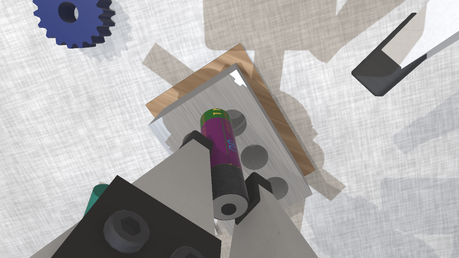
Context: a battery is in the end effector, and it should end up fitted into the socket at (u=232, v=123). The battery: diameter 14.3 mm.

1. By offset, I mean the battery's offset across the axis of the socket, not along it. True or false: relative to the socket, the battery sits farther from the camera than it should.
False
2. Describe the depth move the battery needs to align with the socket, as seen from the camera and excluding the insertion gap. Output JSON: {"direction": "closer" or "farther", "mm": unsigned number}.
{"direction": "farther", "mm": 4.0}
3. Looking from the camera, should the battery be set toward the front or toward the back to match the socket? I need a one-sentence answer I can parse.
It should be set toward the back.
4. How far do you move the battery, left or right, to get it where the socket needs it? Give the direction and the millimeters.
8.3 mm right
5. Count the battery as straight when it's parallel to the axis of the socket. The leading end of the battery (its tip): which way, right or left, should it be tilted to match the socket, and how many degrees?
Right, 10°
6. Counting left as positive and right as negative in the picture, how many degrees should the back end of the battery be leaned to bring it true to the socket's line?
10°
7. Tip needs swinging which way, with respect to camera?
Away from the camera.
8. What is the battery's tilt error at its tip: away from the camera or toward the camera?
The tip is off by 17° toward the camera.
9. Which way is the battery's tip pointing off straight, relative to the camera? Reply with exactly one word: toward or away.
toward
